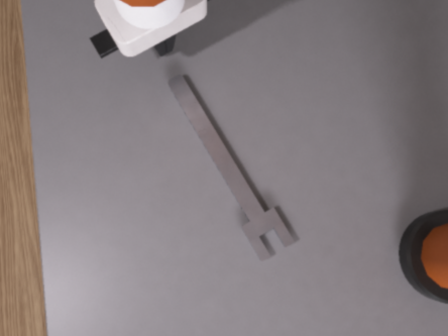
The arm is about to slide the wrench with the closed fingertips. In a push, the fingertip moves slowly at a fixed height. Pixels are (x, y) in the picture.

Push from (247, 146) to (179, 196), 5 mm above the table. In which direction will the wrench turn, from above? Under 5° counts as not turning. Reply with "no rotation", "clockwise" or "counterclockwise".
counterclockwise
